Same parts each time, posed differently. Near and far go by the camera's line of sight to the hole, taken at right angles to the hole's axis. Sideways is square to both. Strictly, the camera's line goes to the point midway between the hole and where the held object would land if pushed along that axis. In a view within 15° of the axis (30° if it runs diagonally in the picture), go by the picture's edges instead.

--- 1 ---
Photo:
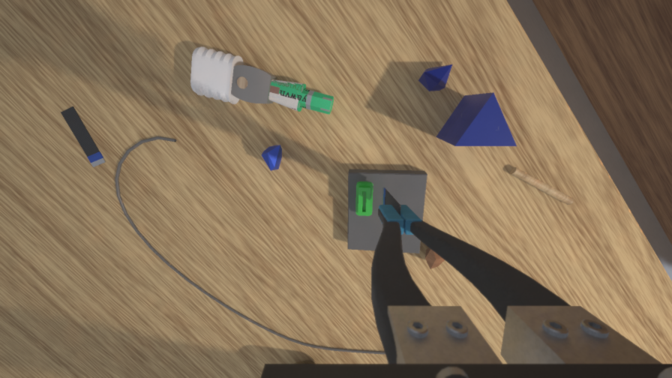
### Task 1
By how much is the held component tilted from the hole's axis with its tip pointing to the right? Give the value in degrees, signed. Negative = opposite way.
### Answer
-7

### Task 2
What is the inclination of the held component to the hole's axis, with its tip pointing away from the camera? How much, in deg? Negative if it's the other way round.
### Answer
5

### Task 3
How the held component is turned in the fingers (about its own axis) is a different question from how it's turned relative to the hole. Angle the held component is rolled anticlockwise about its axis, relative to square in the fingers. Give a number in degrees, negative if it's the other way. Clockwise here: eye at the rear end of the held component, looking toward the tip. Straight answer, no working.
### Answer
0
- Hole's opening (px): [364, 201]
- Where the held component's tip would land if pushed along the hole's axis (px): [382, 195]
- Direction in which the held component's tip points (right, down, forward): [0.00, -0.20, 0.98]

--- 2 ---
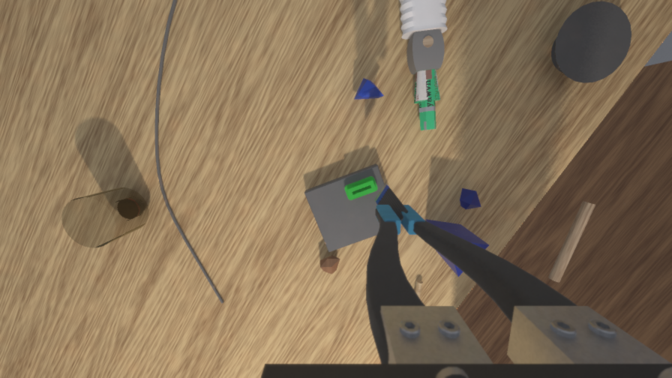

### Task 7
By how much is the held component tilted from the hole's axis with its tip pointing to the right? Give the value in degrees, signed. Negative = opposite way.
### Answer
-3

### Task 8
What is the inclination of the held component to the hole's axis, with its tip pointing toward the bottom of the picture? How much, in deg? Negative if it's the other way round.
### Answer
-7

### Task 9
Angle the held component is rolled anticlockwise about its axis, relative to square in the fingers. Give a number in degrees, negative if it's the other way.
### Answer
-30
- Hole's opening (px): [361, 189]
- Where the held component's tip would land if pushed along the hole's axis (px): [375, 185]
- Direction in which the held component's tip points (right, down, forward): [-0.05, -0.31, 0.95]

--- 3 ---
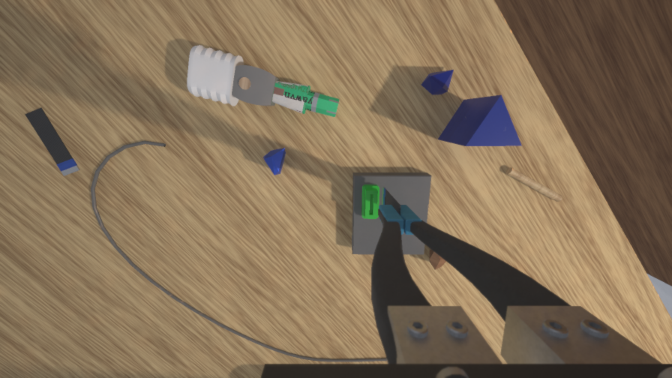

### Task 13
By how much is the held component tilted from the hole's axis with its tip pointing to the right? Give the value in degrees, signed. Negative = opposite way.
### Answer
-2

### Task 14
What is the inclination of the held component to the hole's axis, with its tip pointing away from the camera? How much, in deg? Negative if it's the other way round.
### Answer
3

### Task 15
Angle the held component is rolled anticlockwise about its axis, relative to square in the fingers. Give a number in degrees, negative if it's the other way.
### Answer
0
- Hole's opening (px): [371, 204]
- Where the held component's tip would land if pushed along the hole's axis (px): [382, 196]
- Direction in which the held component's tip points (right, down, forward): [0.00, -0.20, 0.98]

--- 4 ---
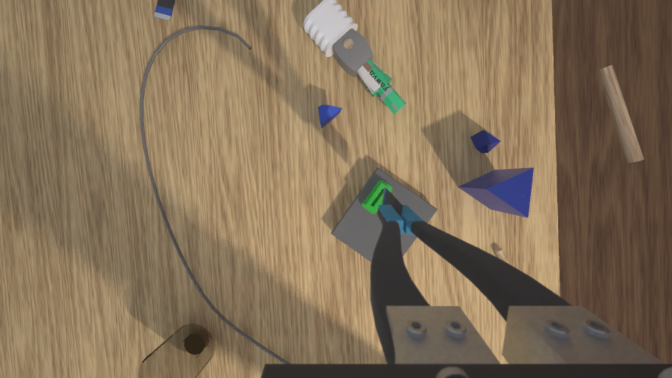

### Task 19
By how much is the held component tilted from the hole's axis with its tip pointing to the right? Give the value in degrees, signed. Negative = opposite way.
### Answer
-3

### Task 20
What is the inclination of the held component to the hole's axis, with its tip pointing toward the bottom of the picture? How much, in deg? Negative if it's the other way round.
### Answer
-9

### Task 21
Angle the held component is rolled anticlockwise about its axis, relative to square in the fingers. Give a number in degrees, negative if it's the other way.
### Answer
-8
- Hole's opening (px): [378, 197]
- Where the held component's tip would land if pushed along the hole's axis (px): [381, 195]
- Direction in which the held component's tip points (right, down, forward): [0.00, -0.20, 0.98]

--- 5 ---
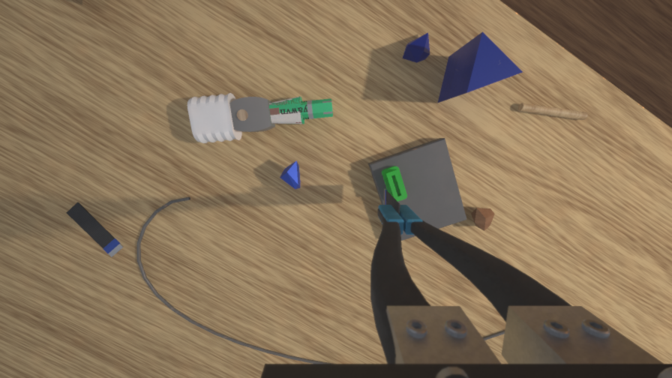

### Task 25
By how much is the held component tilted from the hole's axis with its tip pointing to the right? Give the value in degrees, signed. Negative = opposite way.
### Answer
1

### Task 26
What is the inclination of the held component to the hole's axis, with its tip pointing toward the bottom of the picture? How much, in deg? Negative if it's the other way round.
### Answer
2

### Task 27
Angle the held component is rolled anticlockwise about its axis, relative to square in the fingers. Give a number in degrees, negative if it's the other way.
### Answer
1
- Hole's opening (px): [396, 185]
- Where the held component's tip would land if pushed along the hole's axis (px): [384, 197]
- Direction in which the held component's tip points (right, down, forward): [0.03, -0.16, 0.99]

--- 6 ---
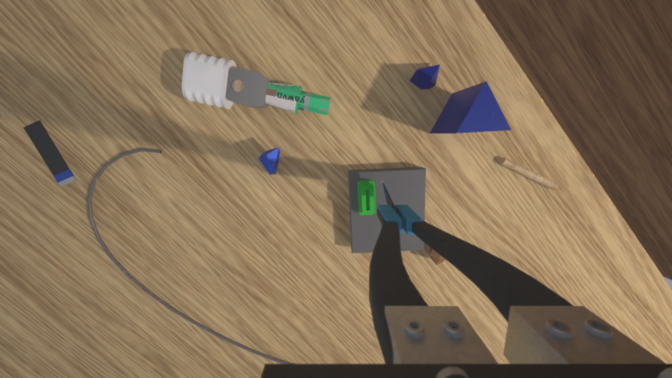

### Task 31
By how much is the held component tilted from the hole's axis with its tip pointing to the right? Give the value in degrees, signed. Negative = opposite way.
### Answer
0

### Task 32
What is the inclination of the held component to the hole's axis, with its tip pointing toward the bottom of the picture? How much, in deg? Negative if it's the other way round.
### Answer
-9

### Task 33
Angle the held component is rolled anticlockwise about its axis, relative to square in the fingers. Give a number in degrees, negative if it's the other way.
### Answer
15
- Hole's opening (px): [367, 199]
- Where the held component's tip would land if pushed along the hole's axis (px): [383, 189]
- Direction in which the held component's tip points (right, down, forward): [0.01, -0.35, 0.94]
